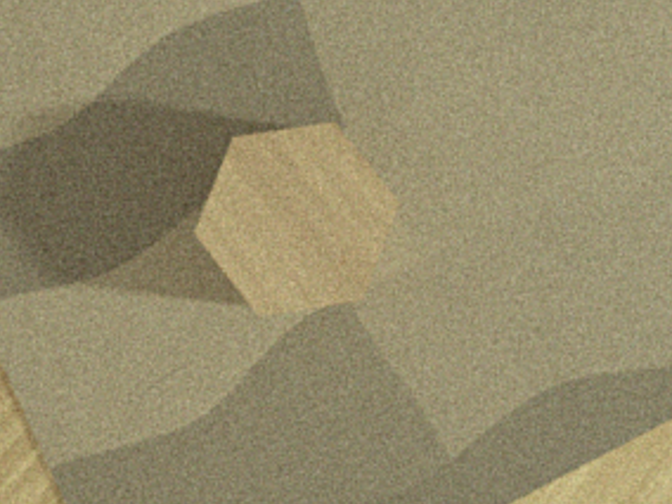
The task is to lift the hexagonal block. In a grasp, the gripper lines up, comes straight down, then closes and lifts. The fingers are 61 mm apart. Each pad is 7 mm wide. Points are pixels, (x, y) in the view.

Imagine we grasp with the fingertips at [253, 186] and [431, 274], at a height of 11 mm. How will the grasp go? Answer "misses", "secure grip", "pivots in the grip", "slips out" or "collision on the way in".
collision on the way in
